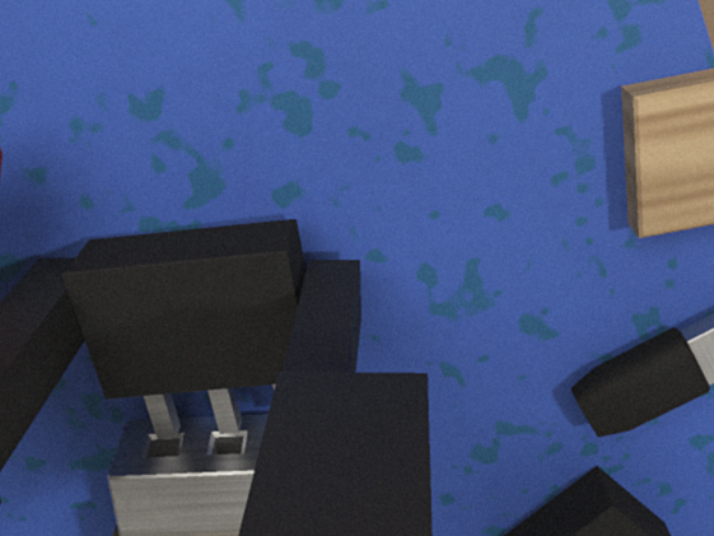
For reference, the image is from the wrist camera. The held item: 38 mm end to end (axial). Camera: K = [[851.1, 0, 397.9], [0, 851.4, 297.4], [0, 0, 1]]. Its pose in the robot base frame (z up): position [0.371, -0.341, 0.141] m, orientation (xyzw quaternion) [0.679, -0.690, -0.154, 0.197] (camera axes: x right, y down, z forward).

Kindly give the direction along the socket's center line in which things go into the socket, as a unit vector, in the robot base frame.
[-1.00, 0.00, 0.00]

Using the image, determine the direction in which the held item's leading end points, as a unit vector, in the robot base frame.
[-0.99, -0.11, 0.00]

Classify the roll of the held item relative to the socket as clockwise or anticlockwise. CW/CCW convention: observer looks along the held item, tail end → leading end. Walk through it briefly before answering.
Across its leading end, its midline runs from (159, 433) to (303, 421)
Matched to the socket, that would run from (158, 436) to (303, 417)
So it's rolled about 4° clockwise
Answer: Clockwise

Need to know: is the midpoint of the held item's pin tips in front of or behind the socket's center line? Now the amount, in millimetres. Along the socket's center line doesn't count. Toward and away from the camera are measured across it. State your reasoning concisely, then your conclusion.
Leading end at (231, 427), socket at (227, 442)
Gap along the axis ≈ 2.6 mm
Pushed straight in, it lands at (232, 438)
Its miss has a component of 3.4 px away from the viewer
Scale that way ≈ 3.24 px/mm
Offset = 3.4 / 3.24 = 1.0 mm
Answer: Behind, 1.0 mm

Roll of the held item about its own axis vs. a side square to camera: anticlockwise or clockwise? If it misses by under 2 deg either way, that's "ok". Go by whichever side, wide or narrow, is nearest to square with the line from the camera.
Clockwise

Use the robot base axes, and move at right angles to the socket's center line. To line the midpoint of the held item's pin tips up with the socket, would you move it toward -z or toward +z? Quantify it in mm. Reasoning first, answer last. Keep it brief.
Move to the right ≈ -1.0 mm, along [0.00, -0.98, -0.18]
Move away from the viewer ≈ -1.1 mm, along [0.00, 0.18, -0.98]
z: -1.0 × -0.18 + -1.1 × -0.98 = 1.3 mm
Answer: +z, 1.3 mm

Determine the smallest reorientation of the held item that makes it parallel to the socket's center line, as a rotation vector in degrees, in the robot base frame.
[0, 0, -7]

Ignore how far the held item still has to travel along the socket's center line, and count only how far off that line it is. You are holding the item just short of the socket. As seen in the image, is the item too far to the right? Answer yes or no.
Yes

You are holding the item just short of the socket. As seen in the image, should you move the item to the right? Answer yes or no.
No

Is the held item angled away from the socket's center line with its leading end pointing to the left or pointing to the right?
Right

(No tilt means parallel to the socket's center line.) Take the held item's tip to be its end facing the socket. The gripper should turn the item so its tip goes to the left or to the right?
So the tip goes to the left.

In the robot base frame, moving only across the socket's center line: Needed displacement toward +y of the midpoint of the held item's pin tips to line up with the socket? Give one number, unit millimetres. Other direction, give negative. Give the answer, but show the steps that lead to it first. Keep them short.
Move to the right ≈ -1.0 mm, along [0.00, -0.98, -0.18]
Move away from the viewer ≈ -1.1 mm, along [0.00, 0.18, -0.98]
y: -1.0 × -0.98 + -1.1 × 0.18 = 0.8 mm
Answer: 0.8
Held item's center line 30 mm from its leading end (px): (194, 288)
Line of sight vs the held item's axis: 55 deg
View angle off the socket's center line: 52 deg
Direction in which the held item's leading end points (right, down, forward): [0.12, 0.87, 0.49]
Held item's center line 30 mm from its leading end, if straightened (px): (214, 287)
